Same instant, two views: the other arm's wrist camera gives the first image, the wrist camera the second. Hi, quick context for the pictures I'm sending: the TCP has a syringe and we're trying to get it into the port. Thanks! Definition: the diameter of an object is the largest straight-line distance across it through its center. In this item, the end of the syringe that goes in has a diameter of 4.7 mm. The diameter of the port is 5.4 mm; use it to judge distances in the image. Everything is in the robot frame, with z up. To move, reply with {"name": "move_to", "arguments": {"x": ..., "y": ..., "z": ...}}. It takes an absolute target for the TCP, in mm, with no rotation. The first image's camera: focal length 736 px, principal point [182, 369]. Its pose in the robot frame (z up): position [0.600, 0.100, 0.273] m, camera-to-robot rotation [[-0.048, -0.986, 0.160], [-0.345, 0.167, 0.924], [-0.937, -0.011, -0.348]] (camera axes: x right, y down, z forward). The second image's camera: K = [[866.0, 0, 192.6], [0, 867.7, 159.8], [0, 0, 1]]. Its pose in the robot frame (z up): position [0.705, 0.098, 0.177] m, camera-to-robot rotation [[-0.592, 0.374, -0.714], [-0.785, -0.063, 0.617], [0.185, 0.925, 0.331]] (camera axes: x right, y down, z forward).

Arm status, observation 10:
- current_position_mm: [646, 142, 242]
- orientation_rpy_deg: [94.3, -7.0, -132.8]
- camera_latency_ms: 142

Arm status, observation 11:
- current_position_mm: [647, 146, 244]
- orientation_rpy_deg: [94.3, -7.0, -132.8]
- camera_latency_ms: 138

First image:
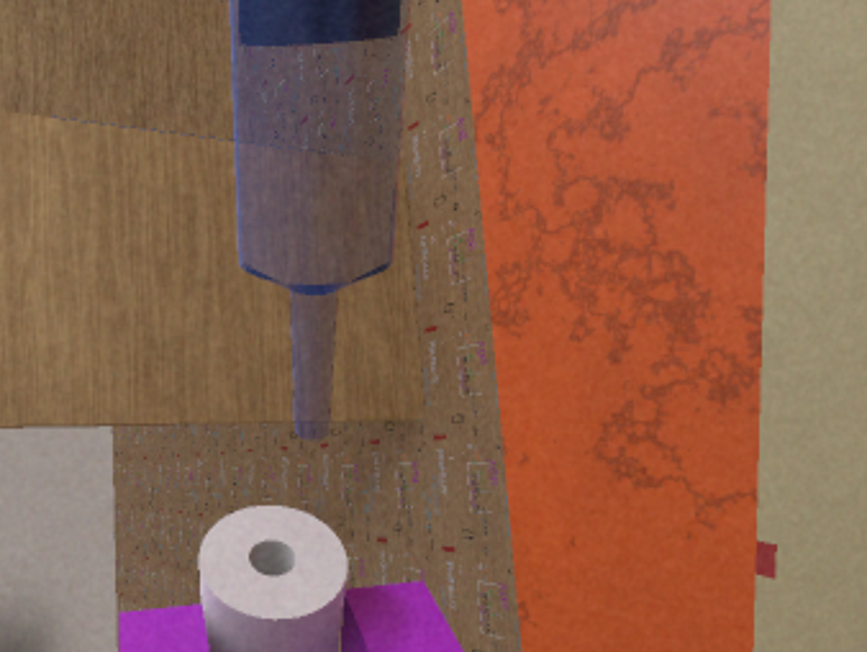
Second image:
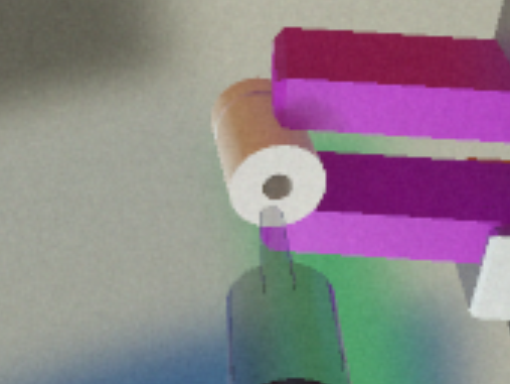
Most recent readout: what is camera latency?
138 ms
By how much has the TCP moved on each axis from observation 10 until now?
[1, 4, 2]
